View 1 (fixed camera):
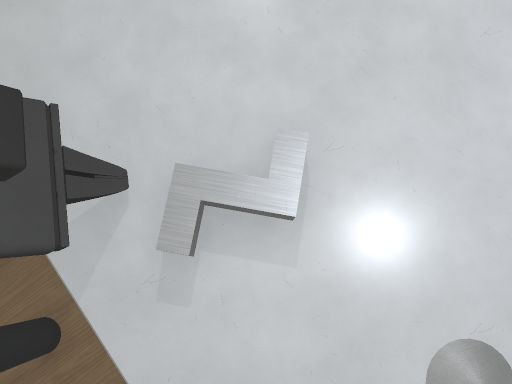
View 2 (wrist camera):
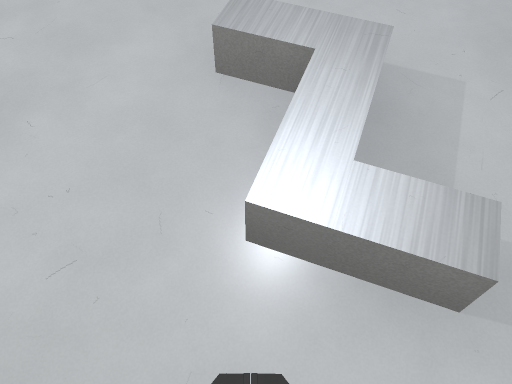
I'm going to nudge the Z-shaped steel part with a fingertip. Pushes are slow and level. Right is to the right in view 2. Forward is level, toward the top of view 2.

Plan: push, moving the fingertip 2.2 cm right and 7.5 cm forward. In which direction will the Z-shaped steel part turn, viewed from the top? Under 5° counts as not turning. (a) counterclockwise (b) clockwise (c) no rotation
c

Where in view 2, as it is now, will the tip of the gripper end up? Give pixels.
(310, 163)

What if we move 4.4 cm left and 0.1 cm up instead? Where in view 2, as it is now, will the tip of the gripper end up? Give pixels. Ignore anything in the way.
(85, 377)
